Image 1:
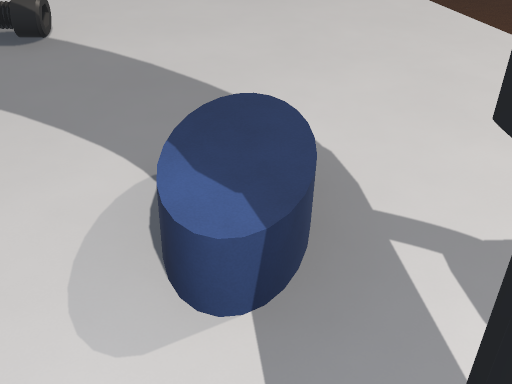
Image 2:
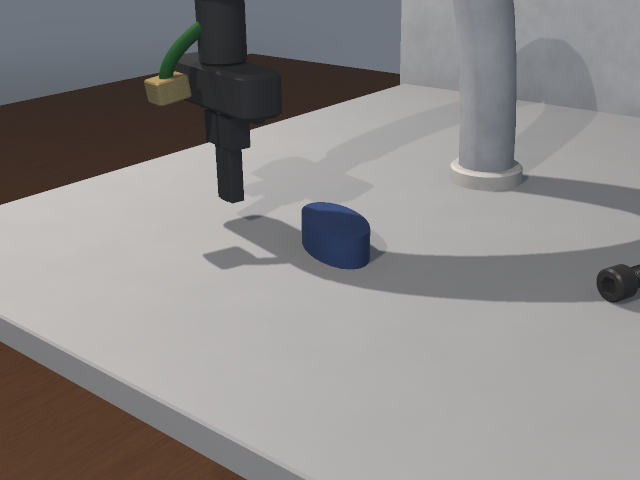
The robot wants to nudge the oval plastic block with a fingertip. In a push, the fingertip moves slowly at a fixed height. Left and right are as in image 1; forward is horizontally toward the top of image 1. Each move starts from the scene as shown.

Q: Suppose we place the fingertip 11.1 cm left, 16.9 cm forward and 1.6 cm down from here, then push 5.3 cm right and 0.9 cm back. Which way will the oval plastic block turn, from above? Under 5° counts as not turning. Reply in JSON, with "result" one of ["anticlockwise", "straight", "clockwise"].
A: {"result": "clockwise"}

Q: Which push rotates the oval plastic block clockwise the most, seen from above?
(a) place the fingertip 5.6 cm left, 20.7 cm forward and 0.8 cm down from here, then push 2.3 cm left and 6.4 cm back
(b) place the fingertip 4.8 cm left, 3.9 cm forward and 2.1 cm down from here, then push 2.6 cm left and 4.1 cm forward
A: (b)

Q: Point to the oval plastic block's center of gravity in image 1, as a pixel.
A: [239, 186]

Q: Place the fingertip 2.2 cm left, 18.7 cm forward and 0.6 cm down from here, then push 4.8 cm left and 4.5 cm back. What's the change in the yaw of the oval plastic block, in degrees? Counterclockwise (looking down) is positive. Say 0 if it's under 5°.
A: 21

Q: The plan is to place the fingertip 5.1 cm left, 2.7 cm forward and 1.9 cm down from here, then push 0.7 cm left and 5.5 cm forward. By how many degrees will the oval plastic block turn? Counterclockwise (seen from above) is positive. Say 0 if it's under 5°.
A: 0

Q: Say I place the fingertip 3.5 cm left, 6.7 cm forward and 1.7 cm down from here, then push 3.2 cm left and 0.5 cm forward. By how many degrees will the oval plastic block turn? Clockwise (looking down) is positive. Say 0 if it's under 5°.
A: 26

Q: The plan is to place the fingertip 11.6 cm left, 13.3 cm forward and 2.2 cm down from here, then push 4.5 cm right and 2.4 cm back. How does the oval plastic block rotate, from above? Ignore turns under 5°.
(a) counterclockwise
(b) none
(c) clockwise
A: a

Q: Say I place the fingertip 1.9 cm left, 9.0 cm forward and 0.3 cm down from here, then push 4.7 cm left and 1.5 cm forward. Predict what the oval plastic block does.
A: It slides, and turns clockwise by about 15° (seen from above).

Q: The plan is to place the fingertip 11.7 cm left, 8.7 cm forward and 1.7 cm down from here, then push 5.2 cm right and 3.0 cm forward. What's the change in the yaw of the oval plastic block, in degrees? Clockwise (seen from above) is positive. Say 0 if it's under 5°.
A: 0
